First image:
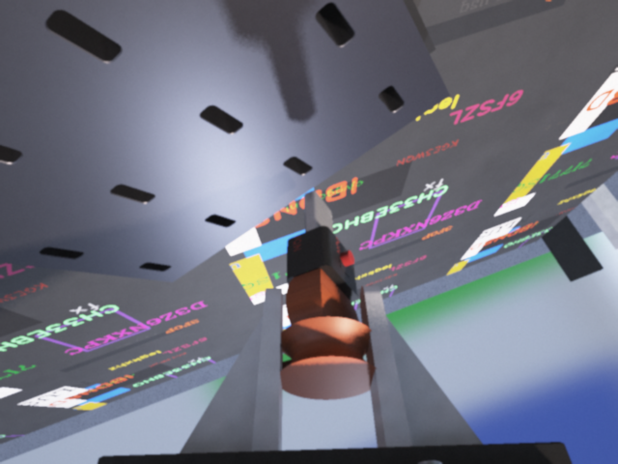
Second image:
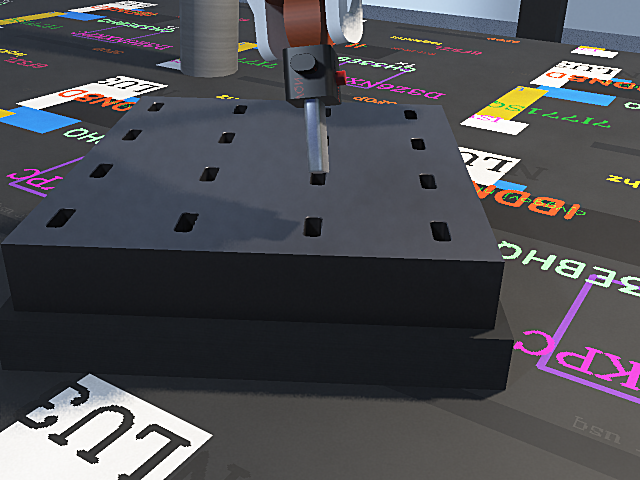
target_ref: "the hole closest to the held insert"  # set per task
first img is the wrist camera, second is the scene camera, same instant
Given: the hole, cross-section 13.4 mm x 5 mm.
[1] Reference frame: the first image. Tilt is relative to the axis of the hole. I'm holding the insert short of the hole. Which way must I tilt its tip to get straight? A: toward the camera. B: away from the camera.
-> A
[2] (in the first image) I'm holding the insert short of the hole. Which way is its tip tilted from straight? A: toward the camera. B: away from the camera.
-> B
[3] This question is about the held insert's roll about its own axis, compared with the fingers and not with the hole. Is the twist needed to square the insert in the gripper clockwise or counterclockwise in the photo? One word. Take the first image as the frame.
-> clockwise
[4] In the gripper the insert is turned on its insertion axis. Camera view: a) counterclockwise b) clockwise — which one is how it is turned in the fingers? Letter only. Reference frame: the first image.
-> a
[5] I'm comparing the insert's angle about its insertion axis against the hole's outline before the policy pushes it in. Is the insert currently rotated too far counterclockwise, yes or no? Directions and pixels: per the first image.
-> No.
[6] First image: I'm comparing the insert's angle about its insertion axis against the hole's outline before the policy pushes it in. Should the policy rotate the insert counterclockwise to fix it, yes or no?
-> Yes.
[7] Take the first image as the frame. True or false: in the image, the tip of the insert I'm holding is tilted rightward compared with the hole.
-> True
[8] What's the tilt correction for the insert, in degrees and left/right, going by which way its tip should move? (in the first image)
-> 14° left
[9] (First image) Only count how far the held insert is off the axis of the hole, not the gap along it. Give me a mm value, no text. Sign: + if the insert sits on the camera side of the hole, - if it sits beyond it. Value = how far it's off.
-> 1.2
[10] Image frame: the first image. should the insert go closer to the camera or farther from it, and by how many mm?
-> farther from the camera, 1.2 mm
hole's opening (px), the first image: (298, 166)
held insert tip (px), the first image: (318, 203)
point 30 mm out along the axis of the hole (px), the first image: (329, 240)
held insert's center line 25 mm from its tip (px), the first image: (321, 263)
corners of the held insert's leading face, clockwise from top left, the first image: (303, 194), (314, 189), (332, 212), (321, 217)
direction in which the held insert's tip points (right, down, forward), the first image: [-0.03, -0.75, 0.66]
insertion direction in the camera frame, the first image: [-0.34, -0.85, 0.39]
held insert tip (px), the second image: (319, 172)
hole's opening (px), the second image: (312, 226)
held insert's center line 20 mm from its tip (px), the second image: (314, 102)
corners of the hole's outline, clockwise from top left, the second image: (305, 216), (322, 217), (320, 236), (303, 236)
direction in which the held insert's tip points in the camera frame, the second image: [0.07, 1.00, 0.05]
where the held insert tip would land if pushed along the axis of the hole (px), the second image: (317, 225)
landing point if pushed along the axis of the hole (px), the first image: (300, 163)
